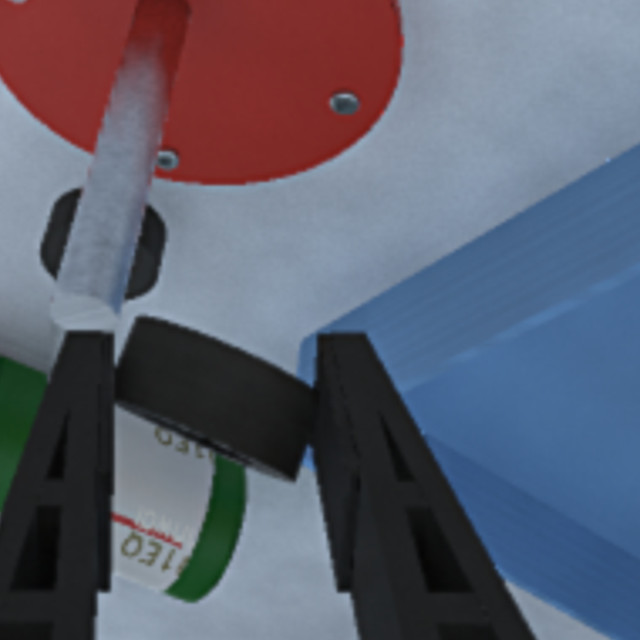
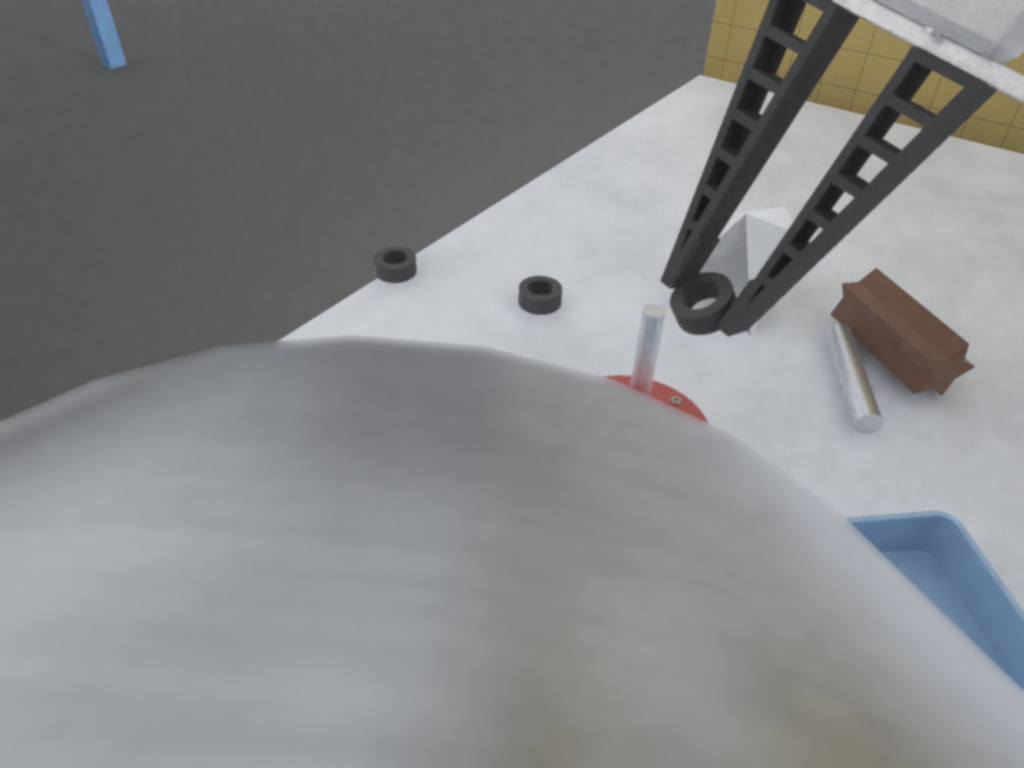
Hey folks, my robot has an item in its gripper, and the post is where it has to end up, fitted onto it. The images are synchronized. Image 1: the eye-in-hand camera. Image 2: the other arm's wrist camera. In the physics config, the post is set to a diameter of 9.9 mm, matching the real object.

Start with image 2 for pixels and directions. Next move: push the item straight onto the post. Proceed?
Not yet. Tilt the item's tail end 24° right and 14° farther from the camera, pivoting on its leading end. Shift the item 21.7 mm left and 5.0 mm farther from the camera. Then guide it straight on.
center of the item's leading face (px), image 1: (228,357)
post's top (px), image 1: (83,315)
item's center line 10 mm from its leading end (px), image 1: (199,434)
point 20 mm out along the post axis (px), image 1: (47,450)
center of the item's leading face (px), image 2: (707,312)
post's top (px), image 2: (654,310)
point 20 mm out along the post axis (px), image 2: (661,271)
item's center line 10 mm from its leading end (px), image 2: (700,295)
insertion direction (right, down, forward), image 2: [-0.02, 0.75, 0.66]
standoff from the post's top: 7.3 mm
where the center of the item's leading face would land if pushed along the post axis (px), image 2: (704,326)
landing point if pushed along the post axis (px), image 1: (235,308)
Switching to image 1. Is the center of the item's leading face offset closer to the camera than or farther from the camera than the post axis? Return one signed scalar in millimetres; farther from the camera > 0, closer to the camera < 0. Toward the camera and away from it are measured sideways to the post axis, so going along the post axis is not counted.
-9.8
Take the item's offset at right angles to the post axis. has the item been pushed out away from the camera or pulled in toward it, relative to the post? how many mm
pulled in toward the camera, 9.8 mm
